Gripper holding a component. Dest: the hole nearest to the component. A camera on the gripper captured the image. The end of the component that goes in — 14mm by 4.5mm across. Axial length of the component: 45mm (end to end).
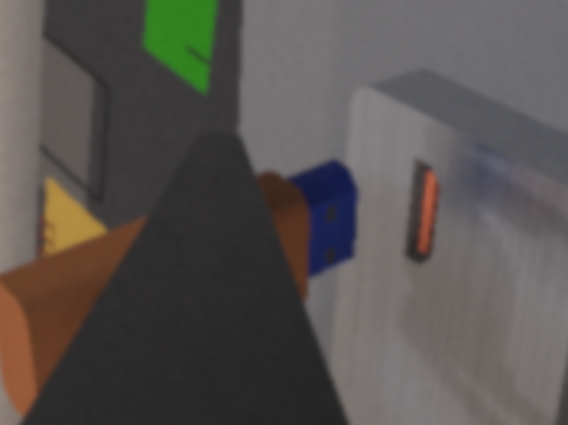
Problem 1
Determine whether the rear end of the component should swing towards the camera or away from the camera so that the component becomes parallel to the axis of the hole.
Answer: Towards

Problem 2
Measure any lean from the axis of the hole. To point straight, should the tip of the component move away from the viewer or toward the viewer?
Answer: away

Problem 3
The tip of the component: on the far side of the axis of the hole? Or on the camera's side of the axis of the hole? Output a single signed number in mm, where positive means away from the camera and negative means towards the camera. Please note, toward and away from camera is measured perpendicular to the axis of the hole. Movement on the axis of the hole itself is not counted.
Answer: 1

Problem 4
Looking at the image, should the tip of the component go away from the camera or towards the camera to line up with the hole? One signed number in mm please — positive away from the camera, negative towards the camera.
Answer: -1

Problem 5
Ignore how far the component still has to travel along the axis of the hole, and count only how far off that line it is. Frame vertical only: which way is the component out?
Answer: Toward the top
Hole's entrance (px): [422, 215]
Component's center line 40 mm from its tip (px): [56, 337]
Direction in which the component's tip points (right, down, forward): [0.80, -0.34, 0.49]
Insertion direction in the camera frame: [0.77, -0.30, 0.57]
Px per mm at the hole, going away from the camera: 5.3
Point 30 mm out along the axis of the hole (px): [234, 291]
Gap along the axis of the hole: 10 mm
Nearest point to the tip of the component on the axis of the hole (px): [361, 239]
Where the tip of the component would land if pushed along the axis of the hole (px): [407, 191]
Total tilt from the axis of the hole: 5 degrees
